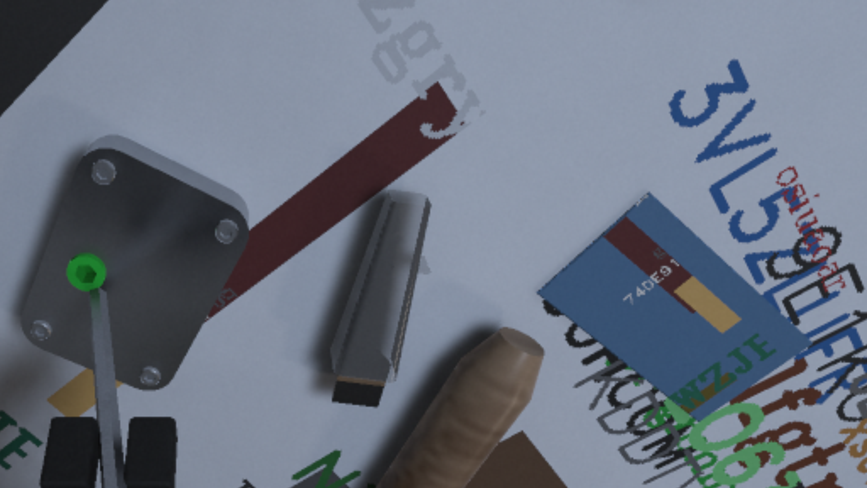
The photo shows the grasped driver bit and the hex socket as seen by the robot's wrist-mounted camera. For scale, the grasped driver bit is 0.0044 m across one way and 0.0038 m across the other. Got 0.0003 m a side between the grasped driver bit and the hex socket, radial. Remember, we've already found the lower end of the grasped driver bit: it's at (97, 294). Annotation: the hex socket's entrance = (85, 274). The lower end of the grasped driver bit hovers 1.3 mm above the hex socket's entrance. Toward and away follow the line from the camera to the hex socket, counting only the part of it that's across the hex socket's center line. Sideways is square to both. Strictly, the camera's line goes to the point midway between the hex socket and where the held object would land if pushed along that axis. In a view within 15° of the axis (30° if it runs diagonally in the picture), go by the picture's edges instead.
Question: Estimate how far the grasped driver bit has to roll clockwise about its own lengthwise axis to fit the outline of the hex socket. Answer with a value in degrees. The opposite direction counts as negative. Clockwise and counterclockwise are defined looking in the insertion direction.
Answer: 10
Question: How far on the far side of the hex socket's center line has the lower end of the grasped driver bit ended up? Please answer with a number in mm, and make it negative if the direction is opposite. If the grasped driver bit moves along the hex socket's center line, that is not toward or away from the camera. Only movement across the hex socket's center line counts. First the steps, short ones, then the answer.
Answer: Tip at (97, 294), hex socket at (85, 274)
Gap along the axis ≈ 1.3 mm
Pushed straight in, it lands at (98, 291)
Its miss has a component of 11.5 px further from the camera
Scale that way ≈ 3.84 px/mm
Offset = 11.5 / 3.84 = 3.0 mm
So: 3.0
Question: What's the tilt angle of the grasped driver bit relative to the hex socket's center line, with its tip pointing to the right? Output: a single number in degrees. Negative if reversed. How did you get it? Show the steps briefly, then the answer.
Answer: Tip at (97, 294)
50 mm back along its center line: (110, 447)
If it were straight, that would be at (45, 429)
The difference has a component of 67.9 px to the right
At about 5.77 px/mm, that's 67.9 / 5.77 = 11.8 mm
Its back end leans asin(11.8 / 50) = 14° that way, so its tip points to the left
So: -14
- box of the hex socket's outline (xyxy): [75, 264, 96, 283]
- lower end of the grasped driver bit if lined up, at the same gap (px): (84, 276)
